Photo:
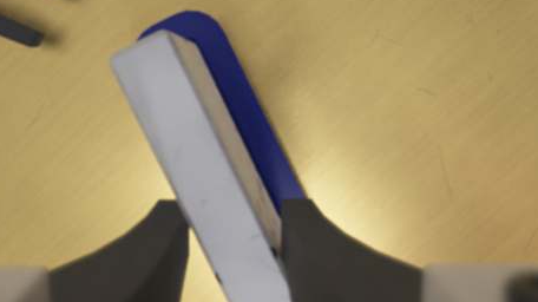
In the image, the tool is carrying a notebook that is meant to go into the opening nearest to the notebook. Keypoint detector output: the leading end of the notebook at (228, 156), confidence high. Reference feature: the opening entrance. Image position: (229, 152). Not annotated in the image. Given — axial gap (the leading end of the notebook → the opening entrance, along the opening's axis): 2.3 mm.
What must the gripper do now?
It's lined up and straight, so slide it straight in.
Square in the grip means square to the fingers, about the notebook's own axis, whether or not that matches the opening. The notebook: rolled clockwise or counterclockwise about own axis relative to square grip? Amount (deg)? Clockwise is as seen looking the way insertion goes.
25° counterclockwise
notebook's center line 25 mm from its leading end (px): (229, 167)
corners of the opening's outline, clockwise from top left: (155, 54), (195, 34), (300, 247), (261, 265)
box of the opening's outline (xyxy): [155, 34, 300, 265]
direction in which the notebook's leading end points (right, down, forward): [-0.01, -0.14, 0.99]
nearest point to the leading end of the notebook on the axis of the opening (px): (229, 153)
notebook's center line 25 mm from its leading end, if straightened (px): (228, 168)
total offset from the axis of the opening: 1 mm
